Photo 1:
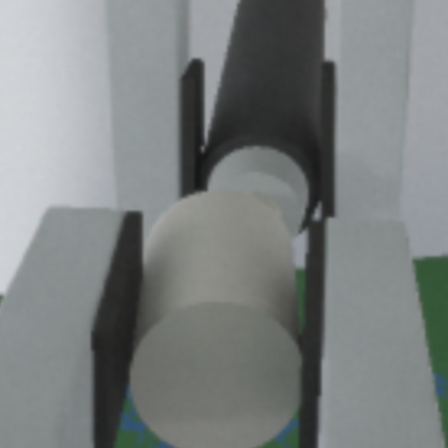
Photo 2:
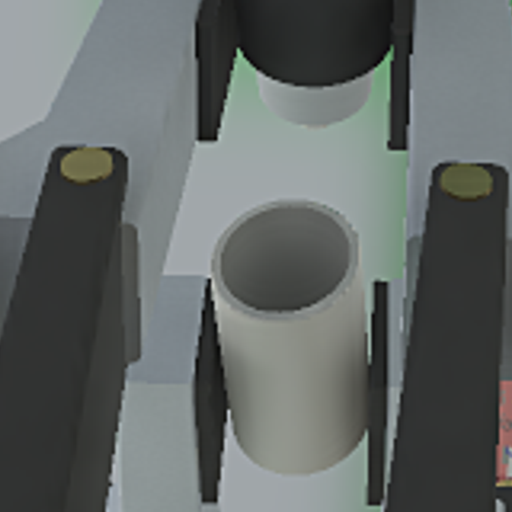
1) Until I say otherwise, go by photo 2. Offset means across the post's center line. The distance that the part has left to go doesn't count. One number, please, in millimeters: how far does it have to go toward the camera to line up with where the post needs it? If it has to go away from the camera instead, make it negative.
-5.1 mm
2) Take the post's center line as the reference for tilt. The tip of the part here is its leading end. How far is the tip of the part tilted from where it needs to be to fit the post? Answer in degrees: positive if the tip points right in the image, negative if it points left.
-4.0°
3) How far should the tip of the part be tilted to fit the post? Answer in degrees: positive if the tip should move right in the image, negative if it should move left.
+4.0°
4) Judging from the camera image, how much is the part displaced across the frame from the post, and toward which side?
3.8 mm toward the left
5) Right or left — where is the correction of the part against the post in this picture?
Right
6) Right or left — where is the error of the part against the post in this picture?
Left
